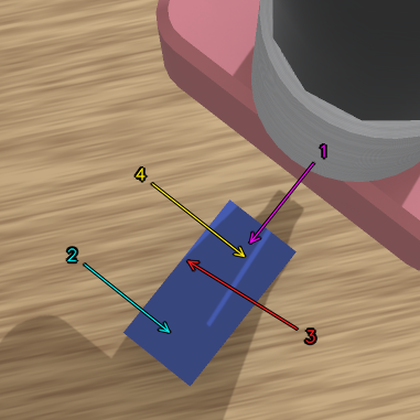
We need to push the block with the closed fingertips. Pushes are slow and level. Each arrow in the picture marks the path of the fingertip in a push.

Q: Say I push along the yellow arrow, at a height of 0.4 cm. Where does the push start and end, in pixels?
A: From (152, 183) to (243, 256)

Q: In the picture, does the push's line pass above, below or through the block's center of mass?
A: Above it

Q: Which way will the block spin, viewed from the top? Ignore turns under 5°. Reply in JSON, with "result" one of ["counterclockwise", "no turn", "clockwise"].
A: {"result": "clockwise"}
